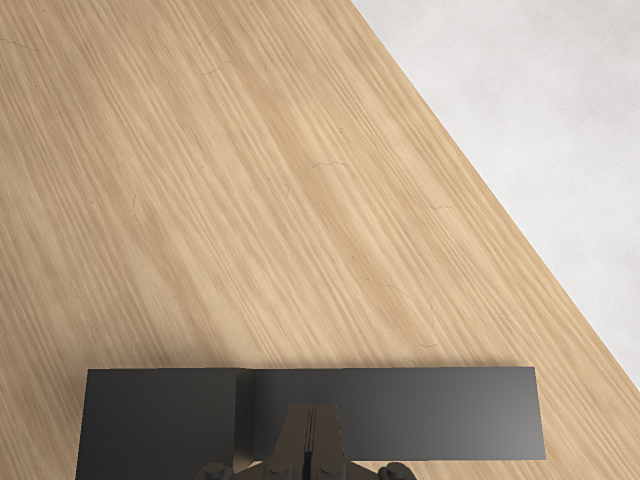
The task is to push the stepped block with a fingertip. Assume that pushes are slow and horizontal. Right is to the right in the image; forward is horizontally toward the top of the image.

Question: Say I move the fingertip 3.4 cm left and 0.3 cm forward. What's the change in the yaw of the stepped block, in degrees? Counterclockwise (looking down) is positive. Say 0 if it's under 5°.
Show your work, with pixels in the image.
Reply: The push goes from (313, 431) to (208, 421).
In the image, it goes mostly left.
The center of mass is at (253, 416). Projected to the push's height, it's at (240, 422).
The push's line passes through the center of mass.
Pushing left, through the center of mass, slides it with almost no turn.
Answer: 0

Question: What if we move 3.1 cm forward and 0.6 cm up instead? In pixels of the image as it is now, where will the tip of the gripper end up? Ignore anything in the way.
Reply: (312, 332)

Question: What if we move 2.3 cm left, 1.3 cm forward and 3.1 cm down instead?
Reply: (258, 386)
